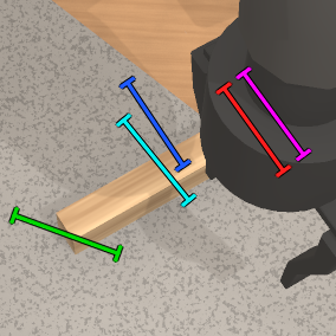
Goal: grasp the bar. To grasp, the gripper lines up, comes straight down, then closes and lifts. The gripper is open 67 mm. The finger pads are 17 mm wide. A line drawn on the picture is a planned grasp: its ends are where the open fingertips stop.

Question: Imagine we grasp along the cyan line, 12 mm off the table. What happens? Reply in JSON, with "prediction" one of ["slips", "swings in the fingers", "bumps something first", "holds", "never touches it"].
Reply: {"prediction": "holds"}
